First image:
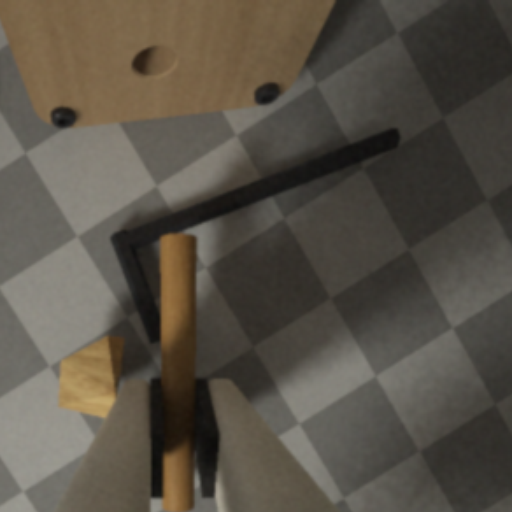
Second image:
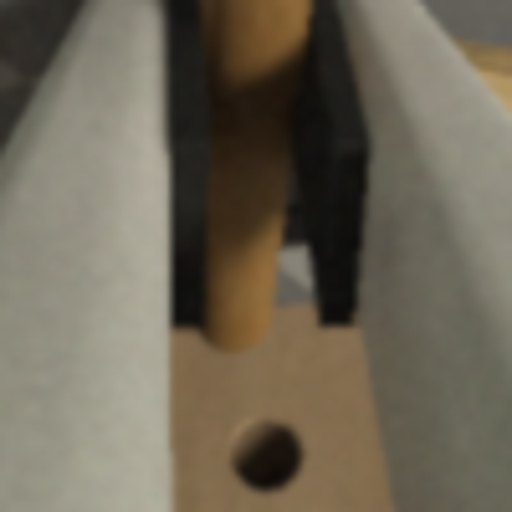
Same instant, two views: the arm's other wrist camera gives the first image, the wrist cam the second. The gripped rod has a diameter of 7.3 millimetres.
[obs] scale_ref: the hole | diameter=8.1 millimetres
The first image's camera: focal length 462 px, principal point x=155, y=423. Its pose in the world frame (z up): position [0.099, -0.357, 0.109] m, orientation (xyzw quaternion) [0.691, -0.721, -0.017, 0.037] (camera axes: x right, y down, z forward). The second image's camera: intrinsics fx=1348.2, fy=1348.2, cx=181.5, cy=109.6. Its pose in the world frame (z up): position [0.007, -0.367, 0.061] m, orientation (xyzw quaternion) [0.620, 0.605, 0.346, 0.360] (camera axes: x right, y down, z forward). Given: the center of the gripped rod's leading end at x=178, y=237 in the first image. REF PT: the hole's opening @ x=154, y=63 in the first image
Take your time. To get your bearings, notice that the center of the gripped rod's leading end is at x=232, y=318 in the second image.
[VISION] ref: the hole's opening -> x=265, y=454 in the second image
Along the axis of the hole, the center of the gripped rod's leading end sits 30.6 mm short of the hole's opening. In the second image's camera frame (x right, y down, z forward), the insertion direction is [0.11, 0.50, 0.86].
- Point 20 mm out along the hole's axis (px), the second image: x=252, y=398
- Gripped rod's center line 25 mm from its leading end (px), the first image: x=178, y=362
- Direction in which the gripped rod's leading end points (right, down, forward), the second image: [0.00, 0.59, 0.81]

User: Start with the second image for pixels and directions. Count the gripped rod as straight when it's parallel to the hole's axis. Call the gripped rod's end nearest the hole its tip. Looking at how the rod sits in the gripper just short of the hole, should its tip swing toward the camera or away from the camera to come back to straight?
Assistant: Its tip should swing 4.8° away from the camera.

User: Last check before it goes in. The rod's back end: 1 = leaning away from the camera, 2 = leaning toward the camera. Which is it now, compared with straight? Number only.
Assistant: 1
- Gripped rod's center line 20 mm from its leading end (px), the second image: x=241, y=207
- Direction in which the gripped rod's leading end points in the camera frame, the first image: [-0.01, -0.98, -0.18]
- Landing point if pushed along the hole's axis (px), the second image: x=254, y=415

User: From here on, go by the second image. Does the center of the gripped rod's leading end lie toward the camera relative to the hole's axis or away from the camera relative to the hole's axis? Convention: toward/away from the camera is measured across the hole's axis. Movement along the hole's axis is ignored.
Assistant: Away
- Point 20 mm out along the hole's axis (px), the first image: x=168, y=173
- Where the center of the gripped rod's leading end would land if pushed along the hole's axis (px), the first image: x=159, y=78

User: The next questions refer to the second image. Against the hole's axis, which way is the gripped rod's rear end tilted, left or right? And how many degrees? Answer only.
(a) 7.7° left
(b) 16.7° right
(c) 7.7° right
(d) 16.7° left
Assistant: c

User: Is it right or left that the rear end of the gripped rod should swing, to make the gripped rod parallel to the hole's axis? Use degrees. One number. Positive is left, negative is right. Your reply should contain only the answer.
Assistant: 7.7

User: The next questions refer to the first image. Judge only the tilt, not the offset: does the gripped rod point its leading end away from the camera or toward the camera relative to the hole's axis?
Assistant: Toward
